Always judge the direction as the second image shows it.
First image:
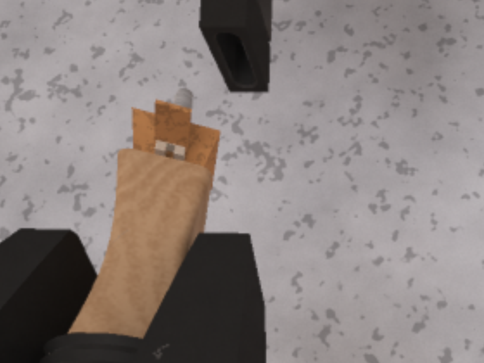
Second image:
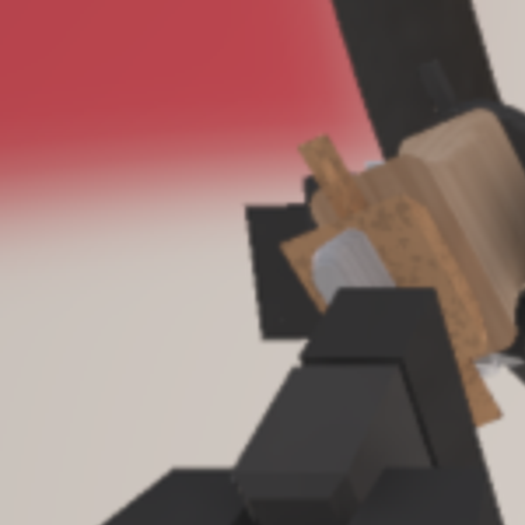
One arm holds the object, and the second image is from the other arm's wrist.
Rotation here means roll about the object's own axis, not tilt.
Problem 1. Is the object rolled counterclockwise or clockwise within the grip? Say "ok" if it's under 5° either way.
counterclockwise
